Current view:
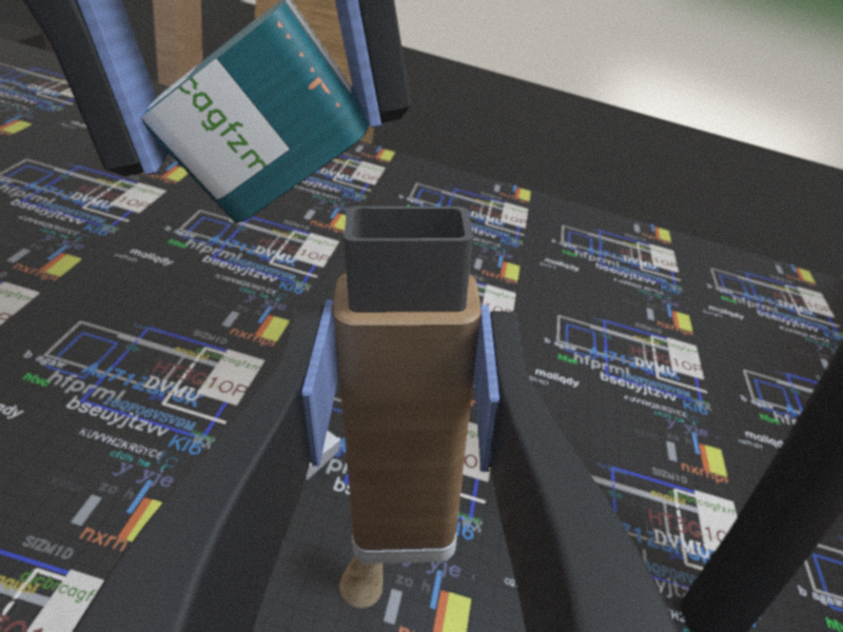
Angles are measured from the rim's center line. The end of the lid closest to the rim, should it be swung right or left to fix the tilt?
It should be swung left.
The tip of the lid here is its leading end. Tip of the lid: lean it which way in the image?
Left
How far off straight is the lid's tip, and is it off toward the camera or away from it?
5°, toward the camera
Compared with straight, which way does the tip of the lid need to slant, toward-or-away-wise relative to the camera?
Away from the camera
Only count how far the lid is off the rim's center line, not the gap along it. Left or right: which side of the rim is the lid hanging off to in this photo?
left
